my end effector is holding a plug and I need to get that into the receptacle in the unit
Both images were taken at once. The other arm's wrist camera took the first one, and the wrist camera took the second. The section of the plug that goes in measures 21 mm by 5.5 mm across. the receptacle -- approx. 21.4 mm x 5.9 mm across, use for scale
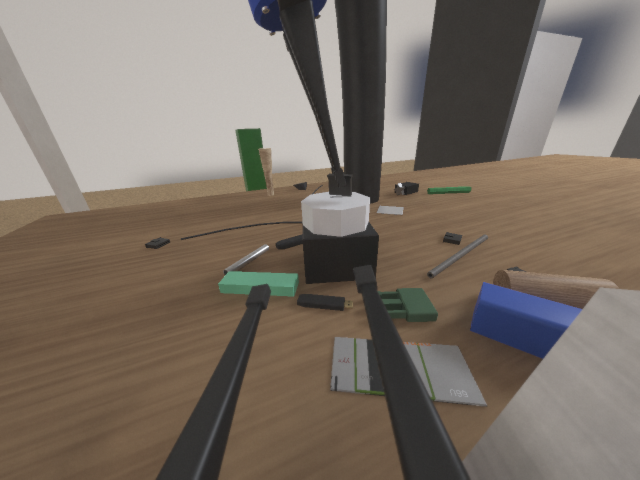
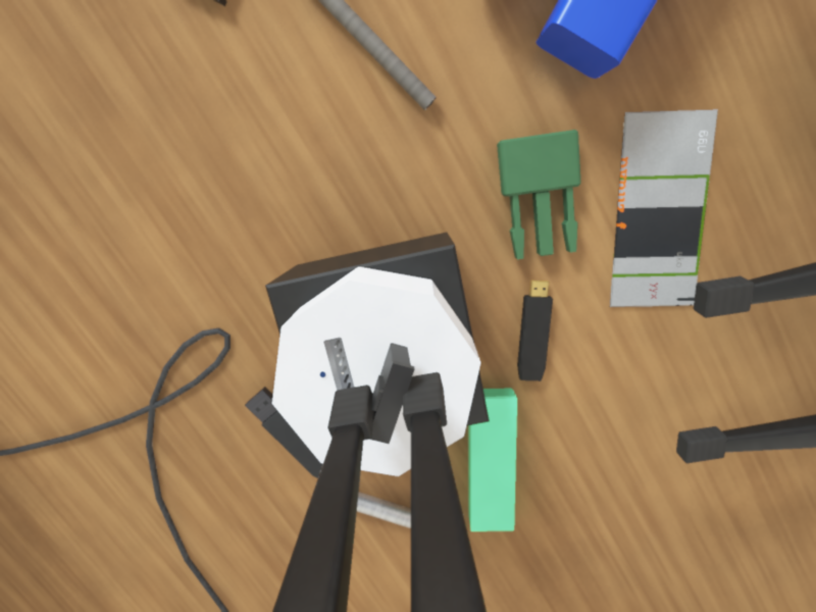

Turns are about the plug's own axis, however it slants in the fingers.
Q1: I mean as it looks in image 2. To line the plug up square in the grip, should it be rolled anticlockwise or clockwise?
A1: Anticlockwise
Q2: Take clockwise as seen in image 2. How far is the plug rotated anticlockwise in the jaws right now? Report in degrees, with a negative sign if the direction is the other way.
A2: -30
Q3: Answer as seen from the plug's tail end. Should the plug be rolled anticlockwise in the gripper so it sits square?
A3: Yes
